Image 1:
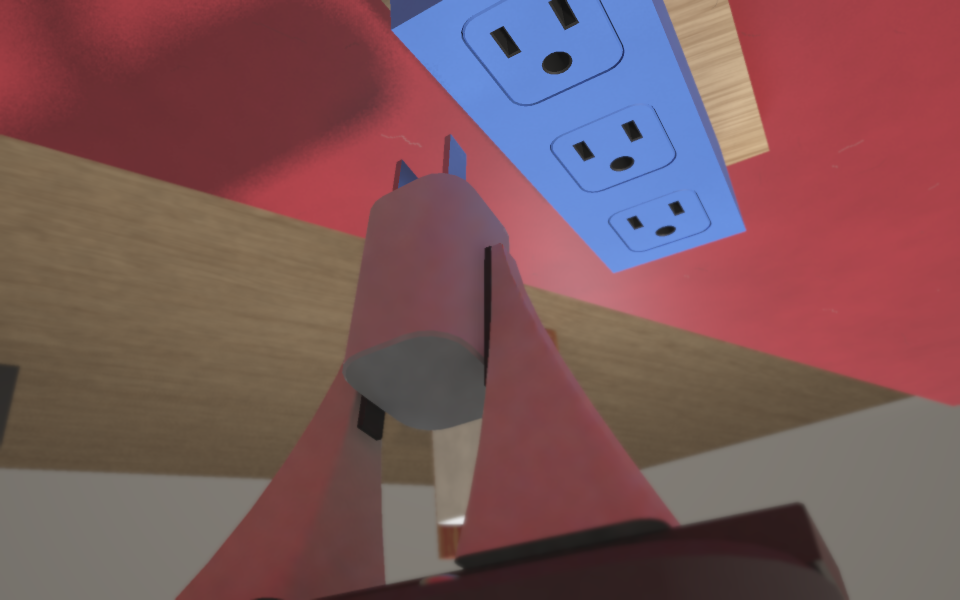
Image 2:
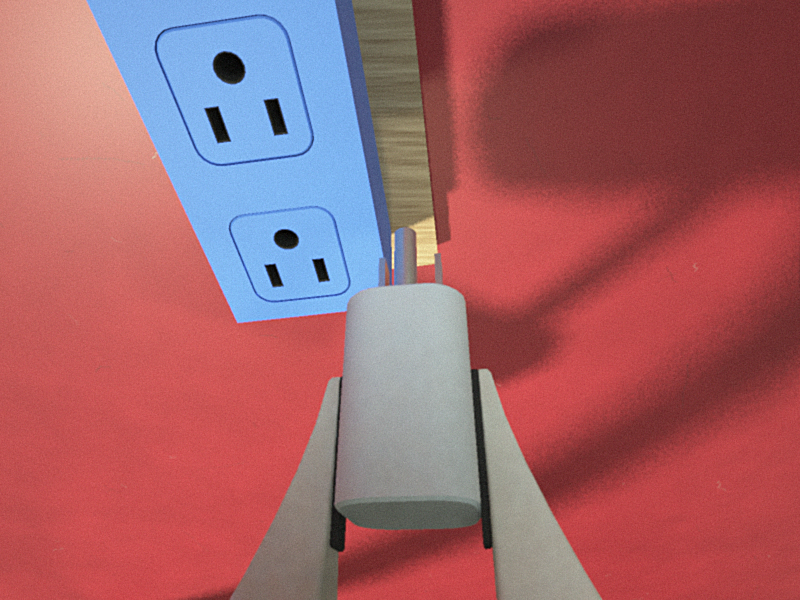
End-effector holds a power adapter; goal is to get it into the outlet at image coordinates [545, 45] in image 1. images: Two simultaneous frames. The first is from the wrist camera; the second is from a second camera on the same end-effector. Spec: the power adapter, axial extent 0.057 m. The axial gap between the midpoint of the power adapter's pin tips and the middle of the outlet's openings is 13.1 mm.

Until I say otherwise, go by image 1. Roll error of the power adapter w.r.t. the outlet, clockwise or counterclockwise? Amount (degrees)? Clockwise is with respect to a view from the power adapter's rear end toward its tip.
0 degrees
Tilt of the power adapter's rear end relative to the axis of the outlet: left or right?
left
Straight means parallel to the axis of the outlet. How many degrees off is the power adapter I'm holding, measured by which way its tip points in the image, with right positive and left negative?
4°
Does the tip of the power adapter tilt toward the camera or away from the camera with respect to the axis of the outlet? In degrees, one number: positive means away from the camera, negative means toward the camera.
16
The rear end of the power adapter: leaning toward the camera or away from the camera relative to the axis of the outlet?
toward
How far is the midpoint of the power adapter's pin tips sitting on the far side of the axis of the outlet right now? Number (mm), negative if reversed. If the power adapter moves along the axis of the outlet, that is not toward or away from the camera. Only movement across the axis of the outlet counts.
20.2
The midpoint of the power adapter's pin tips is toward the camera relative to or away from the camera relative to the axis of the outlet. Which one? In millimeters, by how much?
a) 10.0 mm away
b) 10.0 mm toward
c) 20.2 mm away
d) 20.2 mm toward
c
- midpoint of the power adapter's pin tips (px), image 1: (444, 173)
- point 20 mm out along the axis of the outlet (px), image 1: (559, 122)
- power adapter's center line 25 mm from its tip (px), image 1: (439, 252)
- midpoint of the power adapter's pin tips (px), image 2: (408, 249)
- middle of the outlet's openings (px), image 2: (292, 257)
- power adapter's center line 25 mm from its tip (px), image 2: (409, 348)
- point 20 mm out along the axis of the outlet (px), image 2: (281, 311)
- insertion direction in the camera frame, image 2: [-0.02, -0.67, 0.74]
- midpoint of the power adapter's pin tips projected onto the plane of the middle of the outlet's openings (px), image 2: (406, 216)
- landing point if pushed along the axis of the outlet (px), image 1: (440, 127)
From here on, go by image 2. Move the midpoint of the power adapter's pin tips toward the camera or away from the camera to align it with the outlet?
away
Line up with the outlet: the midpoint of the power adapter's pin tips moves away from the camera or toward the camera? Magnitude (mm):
16.0 mm away
